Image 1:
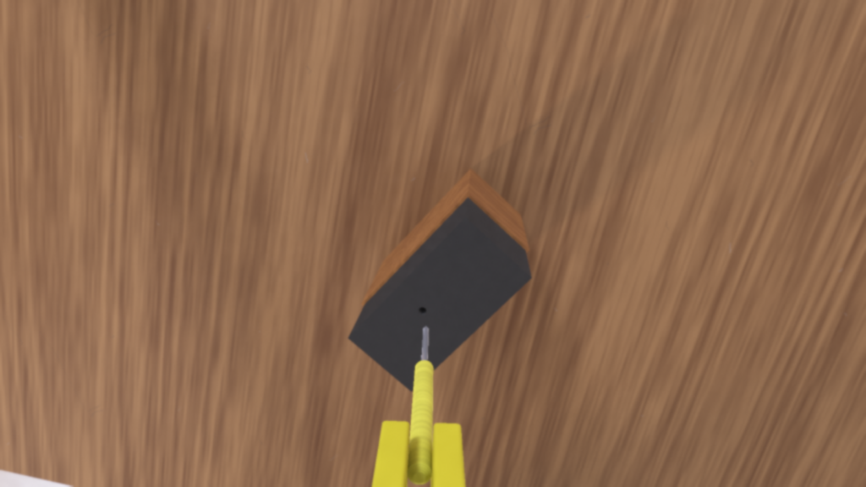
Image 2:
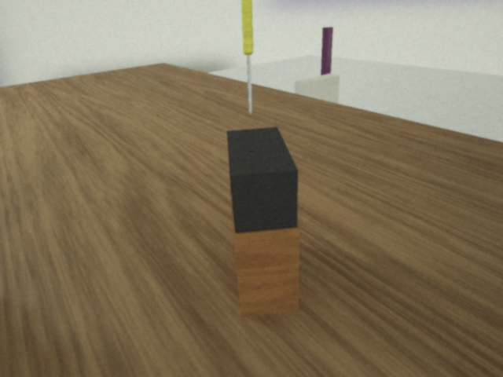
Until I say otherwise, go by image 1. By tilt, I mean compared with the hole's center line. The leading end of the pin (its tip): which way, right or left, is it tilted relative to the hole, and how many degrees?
Left, 4°
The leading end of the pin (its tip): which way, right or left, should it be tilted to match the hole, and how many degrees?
Right, 4°
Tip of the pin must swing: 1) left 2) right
2
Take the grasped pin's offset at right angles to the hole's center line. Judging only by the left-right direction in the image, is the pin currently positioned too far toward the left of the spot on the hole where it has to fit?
No
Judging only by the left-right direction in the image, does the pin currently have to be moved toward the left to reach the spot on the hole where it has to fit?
Yes
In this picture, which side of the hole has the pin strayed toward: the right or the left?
It has strayed toward the right.
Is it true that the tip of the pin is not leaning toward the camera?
Yes
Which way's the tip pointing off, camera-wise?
Away from the camera.
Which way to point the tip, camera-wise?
Toward the camera.
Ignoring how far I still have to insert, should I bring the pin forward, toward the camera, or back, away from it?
I should bring it back.
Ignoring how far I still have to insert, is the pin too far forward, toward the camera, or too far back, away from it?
It's too far forward.
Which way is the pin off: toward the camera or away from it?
Toward the camera, 4 mm.
